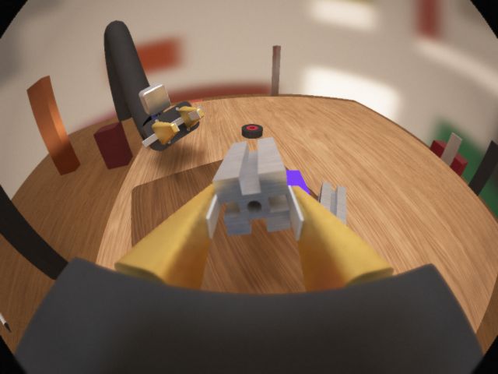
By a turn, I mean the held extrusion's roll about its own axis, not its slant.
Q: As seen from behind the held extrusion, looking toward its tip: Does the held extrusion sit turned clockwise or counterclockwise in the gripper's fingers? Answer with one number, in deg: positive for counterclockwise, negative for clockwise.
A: 11
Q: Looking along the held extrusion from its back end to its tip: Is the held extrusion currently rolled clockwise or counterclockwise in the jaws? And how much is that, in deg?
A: counterclockwise, 11°
